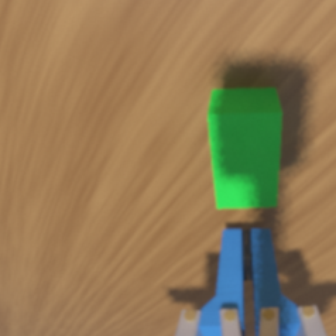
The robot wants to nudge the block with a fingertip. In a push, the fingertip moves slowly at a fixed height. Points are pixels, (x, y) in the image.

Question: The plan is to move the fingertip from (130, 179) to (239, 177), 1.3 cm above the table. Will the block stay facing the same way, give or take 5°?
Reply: No.
